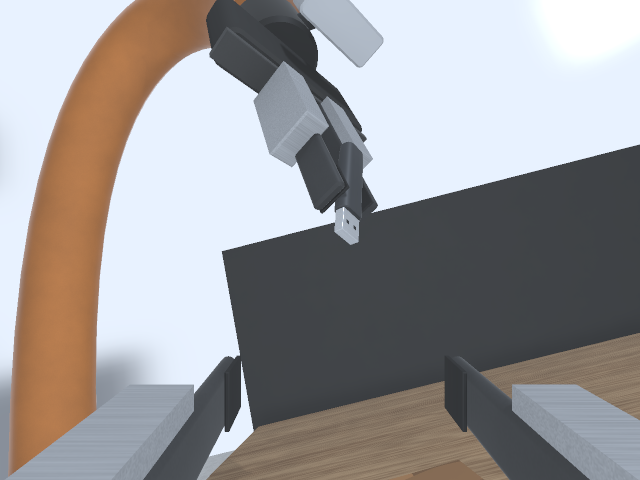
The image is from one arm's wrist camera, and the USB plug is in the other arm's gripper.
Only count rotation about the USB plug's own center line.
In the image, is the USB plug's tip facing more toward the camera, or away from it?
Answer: toward
